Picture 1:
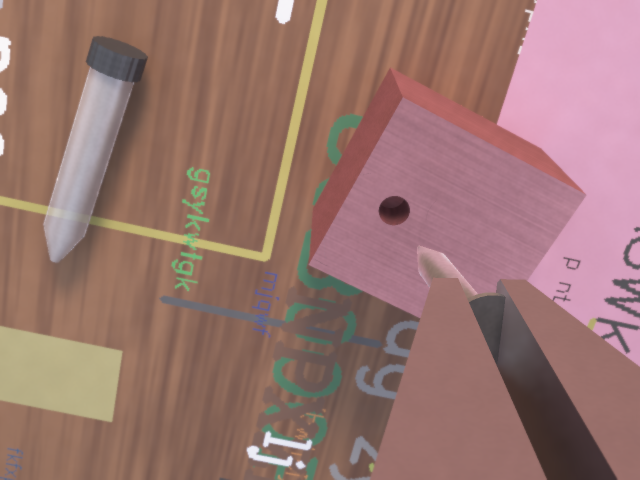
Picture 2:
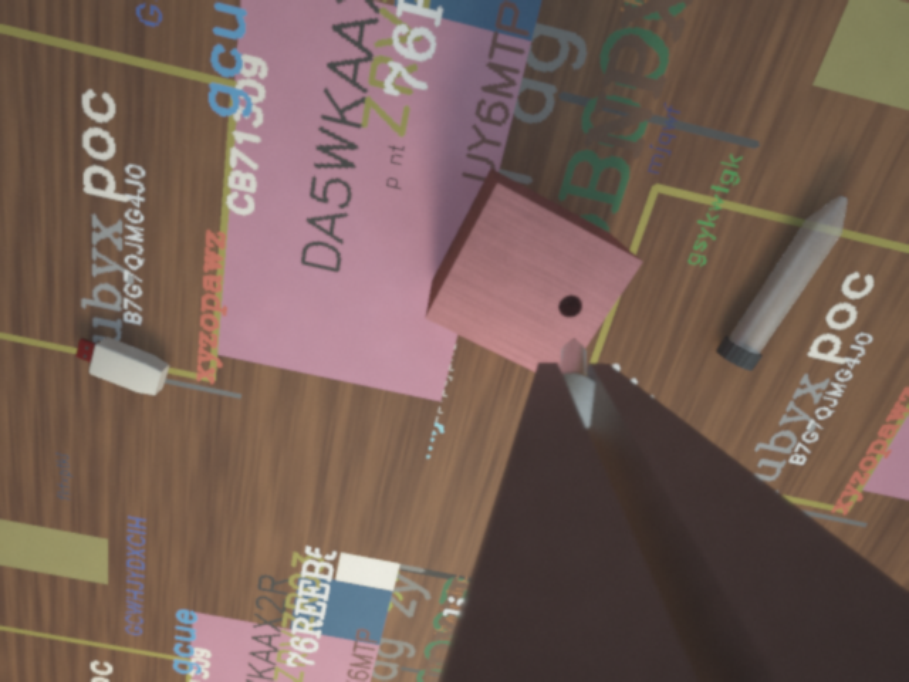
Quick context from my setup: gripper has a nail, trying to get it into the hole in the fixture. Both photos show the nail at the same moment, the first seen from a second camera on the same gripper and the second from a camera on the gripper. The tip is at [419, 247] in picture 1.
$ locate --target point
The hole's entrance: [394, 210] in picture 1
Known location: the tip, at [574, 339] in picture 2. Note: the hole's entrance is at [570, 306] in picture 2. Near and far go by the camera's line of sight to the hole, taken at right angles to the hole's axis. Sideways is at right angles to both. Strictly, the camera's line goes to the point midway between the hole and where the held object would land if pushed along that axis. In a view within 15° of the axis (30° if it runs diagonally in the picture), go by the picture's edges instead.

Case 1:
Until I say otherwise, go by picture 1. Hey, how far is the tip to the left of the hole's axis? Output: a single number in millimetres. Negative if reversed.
-3
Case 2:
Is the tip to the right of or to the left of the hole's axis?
right
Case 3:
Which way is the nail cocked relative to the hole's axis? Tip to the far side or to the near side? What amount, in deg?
near side, 3.2 deg
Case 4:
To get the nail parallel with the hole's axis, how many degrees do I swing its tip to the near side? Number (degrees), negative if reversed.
-3.2
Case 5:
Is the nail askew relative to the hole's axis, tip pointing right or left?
left
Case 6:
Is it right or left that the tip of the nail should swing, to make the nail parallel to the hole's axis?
right
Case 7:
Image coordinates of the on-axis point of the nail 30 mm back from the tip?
[477, 322]
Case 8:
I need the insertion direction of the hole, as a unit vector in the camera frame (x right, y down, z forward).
[0.02, -0.38, 0.93]
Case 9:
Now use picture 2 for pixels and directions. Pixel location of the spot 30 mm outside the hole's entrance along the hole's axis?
[592, 348]
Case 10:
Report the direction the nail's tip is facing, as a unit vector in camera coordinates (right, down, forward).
[0.21, -0.36, 0.91]
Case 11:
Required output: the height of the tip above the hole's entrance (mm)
23 mm
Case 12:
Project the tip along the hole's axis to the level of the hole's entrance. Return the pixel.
[559, 308]
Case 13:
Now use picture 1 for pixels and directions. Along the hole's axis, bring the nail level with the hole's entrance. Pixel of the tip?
[408, 207]
